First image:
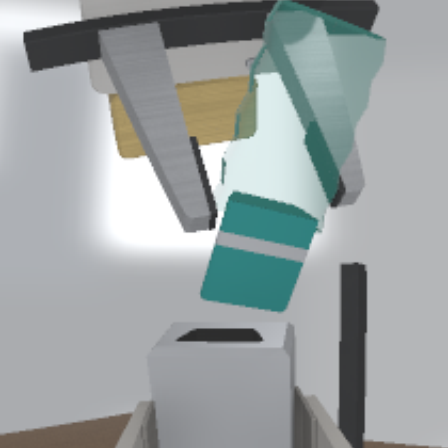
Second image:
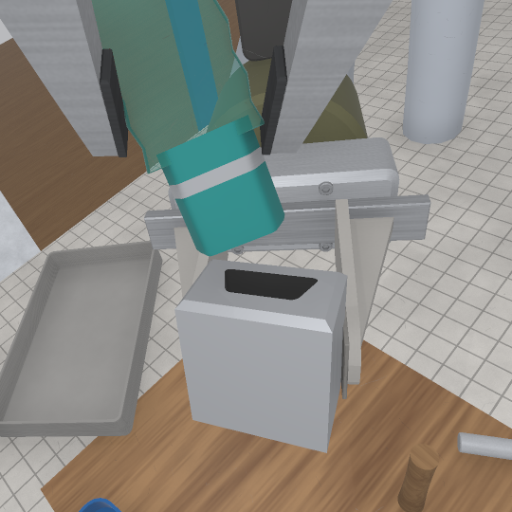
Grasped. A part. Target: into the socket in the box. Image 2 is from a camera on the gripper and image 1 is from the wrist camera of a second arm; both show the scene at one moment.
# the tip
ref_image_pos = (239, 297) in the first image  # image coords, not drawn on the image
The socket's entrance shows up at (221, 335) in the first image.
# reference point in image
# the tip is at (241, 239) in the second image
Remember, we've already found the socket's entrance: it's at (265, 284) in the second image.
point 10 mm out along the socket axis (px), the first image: (219, 298)
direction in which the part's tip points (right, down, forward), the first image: [-0.30, 0.87, 0.40]
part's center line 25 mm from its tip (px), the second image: (200, 135)
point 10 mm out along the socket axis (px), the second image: (263, 246)
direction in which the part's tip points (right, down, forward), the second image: [0.39, 0.89, 0.25]
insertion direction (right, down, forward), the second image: [0.11, 0.85, 0.51]
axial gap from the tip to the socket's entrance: 10.6 mm
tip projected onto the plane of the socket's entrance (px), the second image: (244, 278)
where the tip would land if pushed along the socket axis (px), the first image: (241, 337)
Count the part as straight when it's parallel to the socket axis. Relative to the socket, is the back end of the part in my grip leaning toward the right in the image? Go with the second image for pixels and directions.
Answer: No
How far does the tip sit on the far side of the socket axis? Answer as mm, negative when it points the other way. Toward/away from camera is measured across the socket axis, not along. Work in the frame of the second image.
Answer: 3.1
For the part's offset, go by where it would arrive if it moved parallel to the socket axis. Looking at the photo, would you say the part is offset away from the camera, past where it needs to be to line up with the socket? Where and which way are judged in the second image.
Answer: Yes
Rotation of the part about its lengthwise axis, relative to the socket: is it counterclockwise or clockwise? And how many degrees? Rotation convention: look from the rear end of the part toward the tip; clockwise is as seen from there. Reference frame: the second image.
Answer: 22 degrees counterclockwise
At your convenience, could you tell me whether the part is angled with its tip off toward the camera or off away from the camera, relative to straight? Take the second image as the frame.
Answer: Toward
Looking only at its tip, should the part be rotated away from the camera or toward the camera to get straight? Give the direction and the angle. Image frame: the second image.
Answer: Away from the camera, 13°
